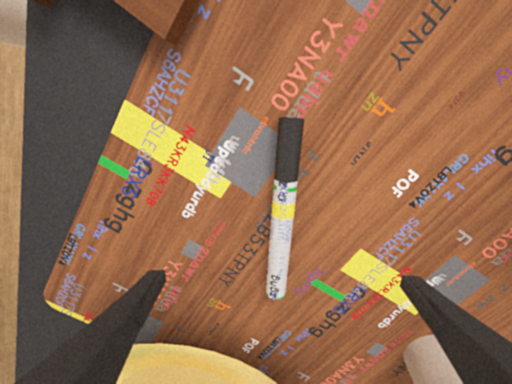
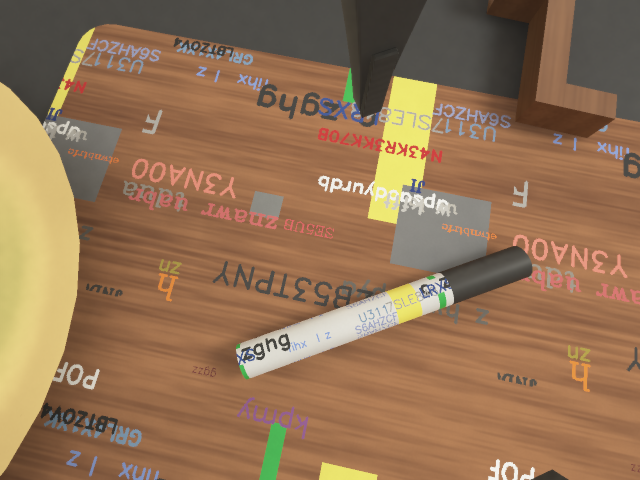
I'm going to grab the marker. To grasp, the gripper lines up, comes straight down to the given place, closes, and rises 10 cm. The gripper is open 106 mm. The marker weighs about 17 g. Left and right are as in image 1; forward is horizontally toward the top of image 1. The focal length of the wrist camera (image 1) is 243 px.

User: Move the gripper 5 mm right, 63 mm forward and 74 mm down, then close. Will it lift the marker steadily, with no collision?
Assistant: Yes

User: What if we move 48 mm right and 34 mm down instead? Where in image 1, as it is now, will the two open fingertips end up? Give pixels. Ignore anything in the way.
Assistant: (269, 236) and (454, 240)

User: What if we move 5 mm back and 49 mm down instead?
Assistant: (194, 230) and (358, 233)

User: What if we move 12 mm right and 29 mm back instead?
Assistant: (197, 321) and (411, 327)
